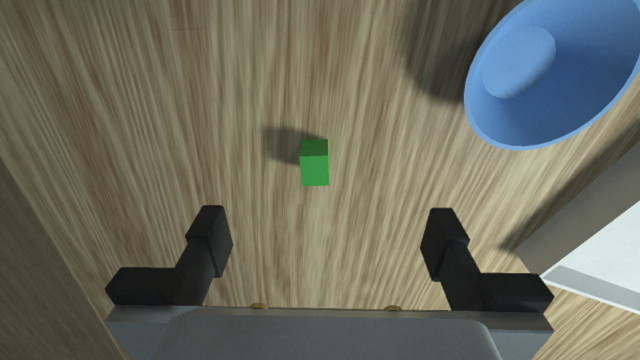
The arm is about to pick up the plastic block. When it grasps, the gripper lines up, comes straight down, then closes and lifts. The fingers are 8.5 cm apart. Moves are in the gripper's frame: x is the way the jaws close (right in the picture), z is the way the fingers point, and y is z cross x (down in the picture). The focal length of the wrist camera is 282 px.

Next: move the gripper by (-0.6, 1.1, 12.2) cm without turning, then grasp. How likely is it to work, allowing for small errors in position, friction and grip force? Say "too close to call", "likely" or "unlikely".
unlikely
